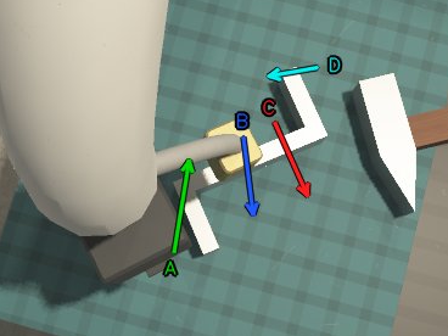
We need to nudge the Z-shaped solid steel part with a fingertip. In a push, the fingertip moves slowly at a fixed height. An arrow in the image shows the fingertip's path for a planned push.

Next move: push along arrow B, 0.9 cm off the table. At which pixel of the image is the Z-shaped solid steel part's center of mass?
(249, 162)

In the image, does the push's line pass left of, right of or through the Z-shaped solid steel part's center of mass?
Through it

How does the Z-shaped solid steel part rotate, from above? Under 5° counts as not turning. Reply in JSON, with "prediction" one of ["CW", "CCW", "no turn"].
{"prediction": "no turn"}
